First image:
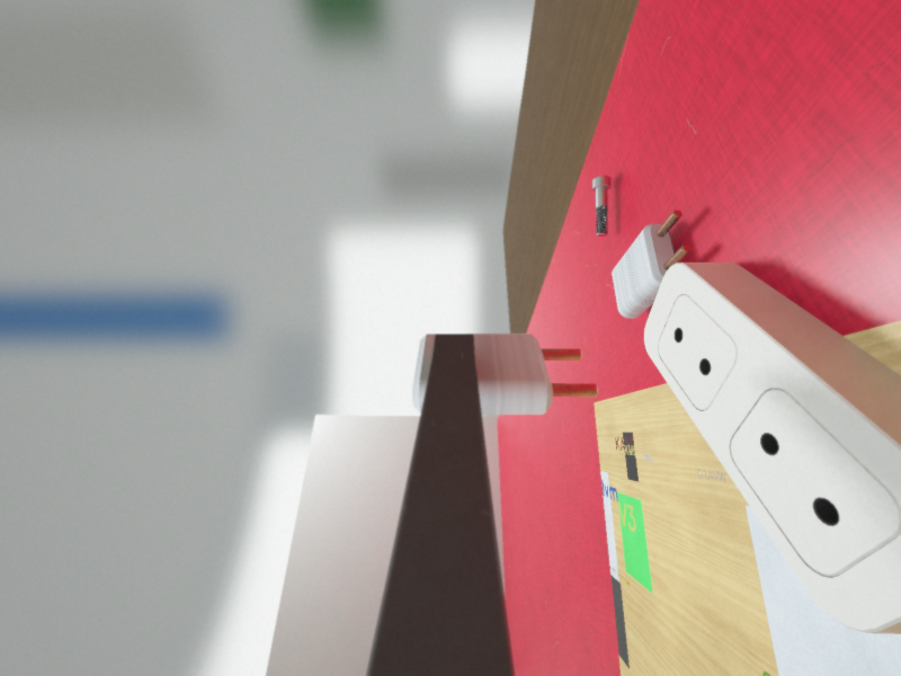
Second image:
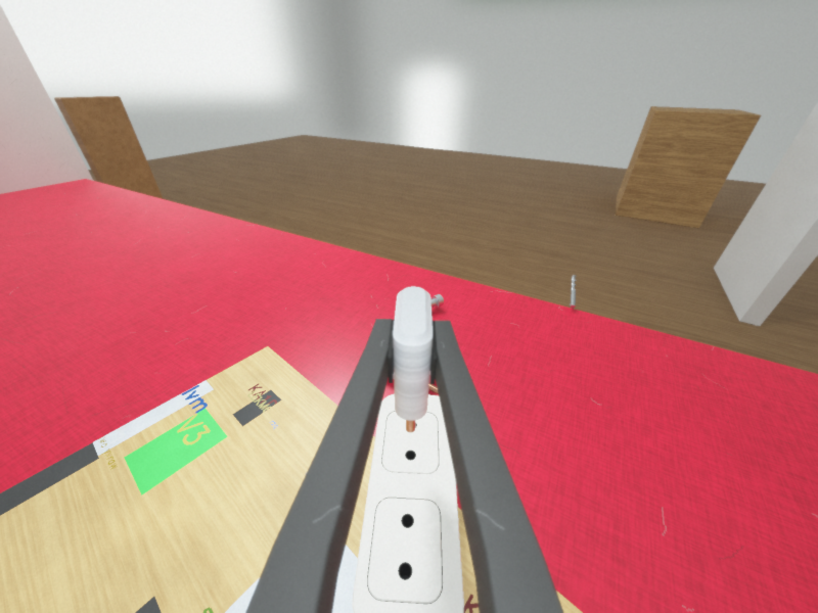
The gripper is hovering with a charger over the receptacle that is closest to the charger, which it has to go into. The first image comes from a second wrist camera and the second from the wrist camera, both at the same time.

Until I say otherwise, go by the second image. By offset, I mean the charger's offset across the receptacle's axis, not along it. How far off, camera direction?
11.7 mm too close to the camera.

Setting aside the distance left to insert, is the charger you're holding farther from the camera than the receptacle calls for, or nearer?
Nearer
